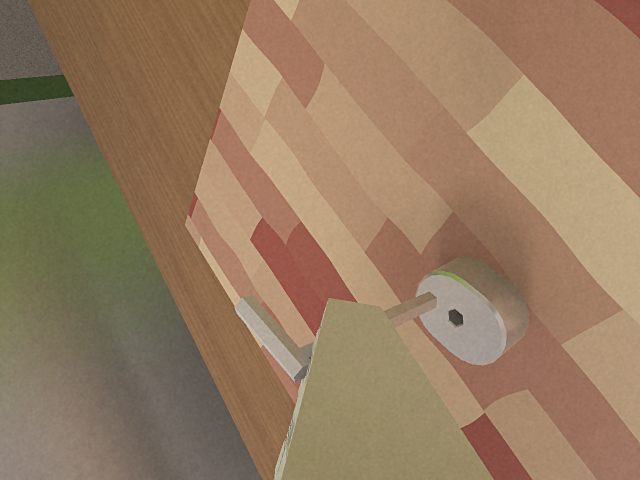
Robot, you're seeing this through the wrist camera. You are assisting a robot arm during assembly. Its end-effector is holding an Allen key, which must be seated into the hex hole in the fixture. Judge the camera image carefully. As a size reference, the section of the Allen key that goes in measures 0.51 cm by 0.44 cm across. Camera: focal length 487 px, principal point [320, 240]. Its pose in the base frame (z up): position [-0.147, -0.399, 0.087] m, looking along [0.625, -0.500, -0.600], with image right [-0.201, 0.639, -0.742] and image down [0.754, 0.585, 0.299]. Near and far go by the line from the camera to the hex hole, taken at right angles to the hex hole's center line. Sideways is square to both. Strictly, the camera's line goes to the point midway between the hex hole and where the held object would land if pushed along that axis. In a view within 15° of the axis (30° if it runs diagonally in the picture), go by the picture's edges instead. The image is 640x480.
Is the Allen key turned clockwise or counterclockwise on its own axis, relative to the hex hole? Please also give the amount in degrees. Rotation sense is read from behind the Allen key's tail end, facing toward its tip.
Clockwise, 1 degree
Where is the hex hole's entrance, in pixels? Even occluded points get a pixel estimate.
[455, 318]
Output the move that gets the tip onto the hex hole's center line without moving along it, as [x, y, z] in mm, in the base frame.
[12.0, 3.6, 0.0]
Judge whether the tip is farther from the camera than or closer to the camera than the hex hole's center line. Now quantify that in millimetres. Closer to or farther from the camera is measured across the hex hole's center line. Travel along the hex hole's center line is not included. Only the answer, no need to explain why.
Closer, 10.0 mm
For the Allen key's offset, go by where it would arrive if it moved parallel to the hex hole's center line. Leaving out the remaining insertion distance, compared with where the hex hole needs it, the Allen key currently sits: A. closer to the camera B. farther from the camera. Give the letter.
A
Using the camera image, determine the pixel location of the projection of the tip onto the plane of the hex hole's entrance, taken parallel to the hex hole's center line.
[461, 281]
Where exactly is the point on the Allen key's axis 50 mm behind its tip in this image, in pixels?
[289, 365]
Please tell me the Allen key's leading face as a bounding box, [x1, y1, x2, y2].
[422, 291, 437, 309]
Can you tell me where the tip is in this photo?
[429, 300]
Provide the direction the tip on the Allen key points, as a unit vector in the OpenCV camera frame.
[0.68, -0.15, 0.71]
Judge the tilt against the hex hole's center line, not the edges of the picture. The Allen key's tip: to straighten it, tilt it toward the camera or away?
Toward, by 10°.
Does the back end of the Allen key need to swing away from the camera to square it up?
Yes
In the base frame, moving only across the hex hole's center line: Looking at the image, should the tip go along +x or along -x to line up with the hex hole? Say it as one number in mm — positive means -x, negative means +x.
-12.0
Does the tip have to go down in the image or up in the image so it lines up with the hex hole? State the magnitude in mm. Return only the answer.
Down, 7.6 mm
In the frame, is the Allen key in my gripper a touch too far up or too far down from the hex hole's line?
up
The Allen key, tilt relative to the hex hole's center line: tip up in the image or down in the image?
Down
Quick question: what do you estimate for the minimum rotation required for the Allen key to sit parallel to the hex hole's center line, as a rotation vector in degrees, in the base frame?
[1, 11, 0]
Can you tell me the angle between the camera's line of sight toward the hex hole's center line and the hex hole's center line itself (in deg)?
44 degrees
